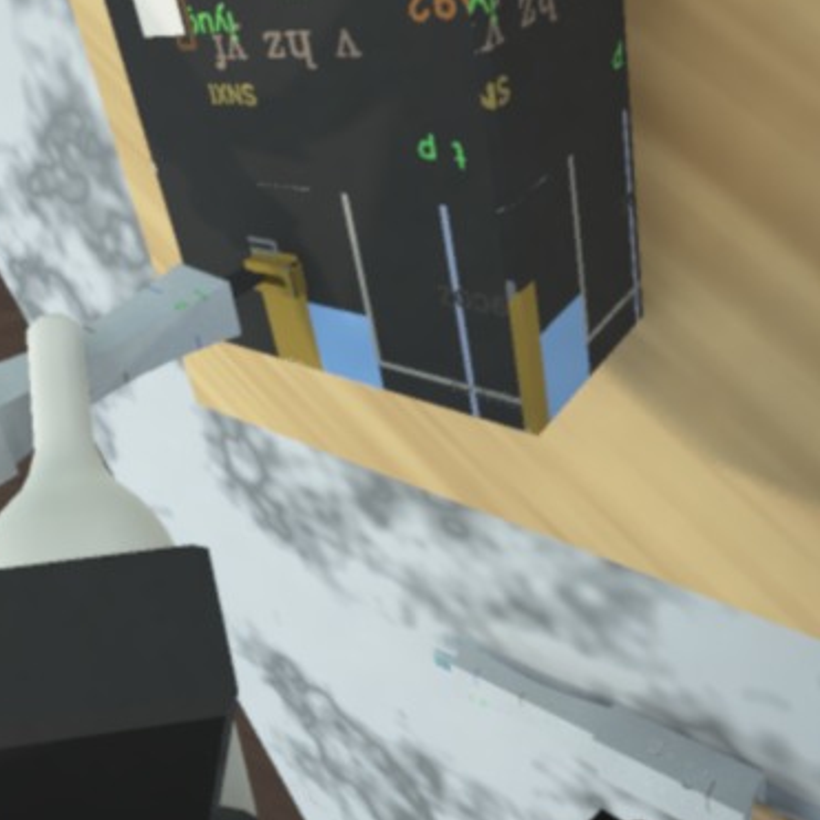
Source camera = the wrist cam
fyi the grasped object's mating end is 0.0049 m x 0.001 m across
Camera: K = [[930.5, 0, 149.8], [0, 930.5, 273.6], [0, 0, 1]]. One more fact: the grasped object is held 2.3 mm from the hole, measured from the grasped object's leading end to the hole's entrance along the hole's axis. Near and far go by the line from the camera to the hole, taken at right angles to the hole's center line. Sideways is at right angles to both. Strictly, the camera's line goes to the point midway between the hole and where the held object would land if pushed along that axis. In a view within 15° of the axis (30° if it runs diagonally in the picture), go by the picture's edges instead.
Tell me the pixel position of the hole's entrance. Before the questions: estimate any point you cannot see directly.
[270, 279]
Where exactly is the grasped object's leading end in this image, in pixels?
[253, 273]
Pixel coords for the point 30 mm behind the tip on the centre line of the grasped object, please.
[55, 381]
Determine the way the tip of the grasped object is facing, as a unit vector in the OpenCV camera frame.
[0.81, -0.42, 0.42]
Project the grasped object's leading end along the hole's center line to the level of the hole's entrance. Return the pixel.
[264, 265]
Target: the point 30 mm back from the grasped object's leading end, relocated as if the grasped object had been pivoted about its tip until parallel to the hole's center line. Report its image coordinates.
[79, 401]
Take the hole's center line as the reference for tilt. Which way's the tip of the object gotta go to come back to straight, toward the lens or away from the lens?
Away
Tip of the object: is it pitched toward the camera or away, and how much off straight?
Toward, 6°
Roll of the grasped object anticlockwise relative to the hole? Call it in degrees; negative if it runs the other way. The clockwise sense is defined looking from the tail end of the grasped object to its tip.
0
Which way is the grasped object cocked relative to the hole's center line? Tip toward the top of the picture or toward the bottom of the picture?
down
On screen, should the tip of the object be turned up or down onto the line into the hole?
up
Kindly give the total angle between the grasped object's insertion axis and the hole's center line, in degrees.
9°
